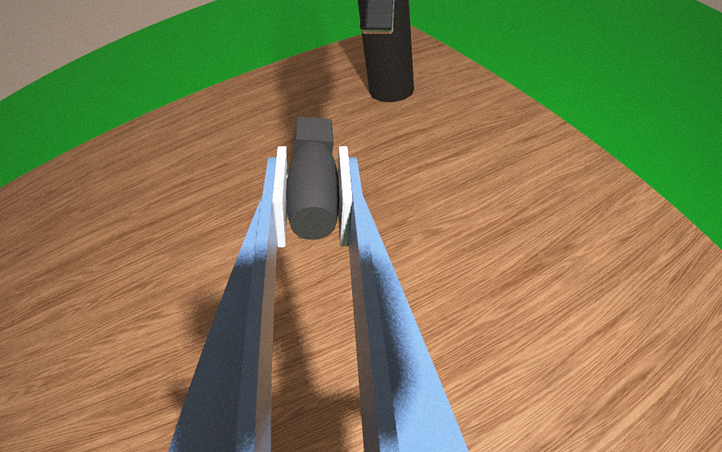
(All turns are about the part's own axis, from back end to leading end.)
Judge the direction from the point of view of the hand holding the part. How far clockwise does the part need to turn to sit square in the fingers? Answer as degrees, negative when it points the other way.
-5

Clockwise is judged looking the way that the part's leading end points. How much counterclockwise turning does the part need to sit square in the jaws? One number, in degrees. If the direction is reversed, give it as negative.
5

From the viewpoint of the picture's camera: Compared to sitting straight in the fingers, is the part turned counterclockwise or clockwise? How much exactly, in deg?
5° clockwise
